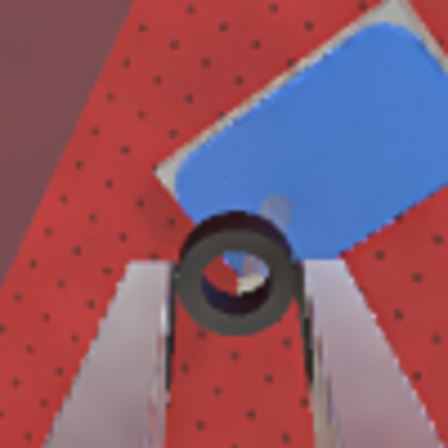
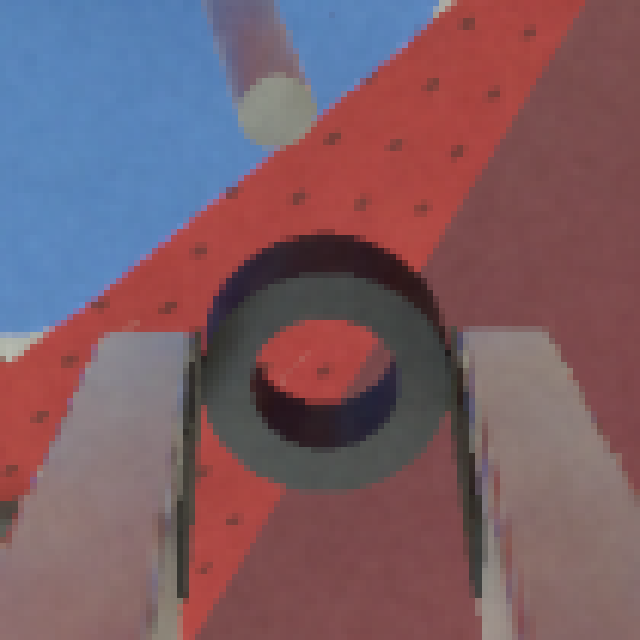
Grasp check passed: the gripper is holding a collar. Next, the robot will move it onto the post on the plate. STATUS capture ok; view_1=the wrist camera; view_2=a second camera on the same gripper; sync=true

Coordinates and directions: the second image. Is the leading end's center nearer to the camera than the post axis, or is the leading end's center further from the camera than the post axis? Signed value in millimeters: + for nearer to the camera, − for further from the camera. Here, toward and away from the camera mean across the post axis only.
-13
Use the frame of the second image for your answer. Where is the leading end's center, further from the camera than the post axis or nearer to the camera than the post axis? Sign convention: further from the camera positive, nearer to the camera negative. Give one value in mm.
13
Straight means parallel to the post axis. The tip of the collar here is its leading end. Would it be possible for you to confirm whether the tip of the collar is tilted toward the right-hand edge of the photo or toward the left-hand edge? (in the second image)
It is tilted toward the right-hand edge.
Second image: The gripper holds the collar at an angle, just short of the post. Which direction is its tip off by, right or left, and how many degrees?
Right, 8 degrees
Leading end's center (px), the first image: (236, 262)
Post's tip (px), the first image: (256, 292)
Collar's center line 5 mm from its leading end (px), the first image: (236, 278)
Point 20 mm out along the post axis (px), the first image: (240, 353)
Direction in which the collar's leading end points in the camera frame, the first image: [0.00, -0.30, 0.95]
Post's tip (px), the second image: (277, 112)
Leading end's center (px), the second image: (324, 339)
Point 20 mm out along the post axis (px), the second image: (316, 226)
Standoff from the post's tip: 14 mm
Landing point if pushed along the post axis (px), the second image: (296, 251)
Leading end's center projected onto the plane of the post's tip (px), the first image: (247, 224)
